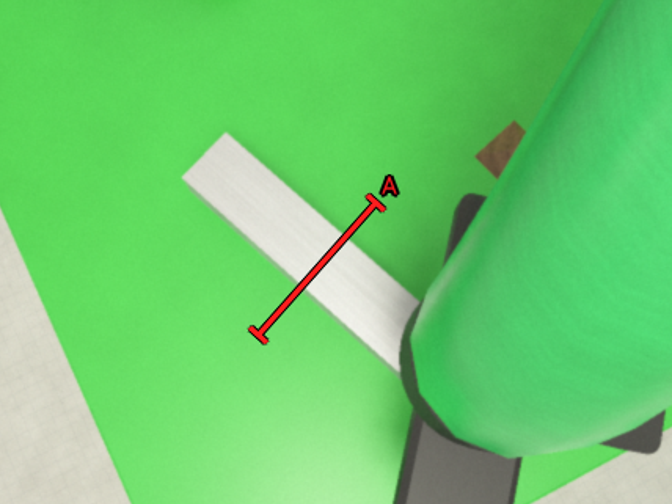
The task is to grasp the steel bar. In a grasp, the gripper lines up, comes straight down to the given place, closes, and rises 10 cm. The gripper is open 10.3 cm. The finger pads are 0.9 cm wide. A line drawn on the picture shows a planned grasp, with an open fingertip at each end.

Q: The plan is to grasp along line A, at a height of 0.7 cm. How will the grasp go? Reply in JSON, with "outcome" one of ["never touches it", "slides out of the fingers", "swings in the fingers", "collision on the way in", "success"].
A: {"outcome": "success"}
